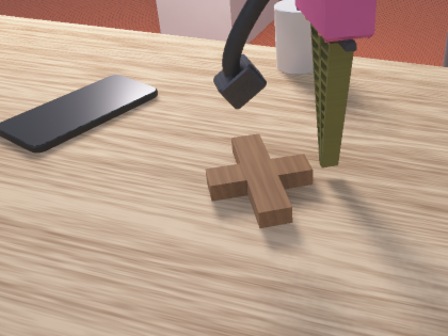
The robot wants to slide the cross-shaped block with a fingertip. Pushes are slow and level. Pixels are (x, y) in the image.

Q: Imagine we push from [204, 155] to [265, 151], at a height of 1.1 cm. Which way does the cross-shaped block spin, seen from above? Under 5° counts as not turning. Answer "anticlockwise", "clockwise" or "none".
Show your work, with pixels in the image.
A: In the image, it goes mostly right.
The center of mass is at [259, 176].
The push's line passes above the center of mass.
Pushing right, above the center of mass, turns it clockwise.
Answer: clockwise
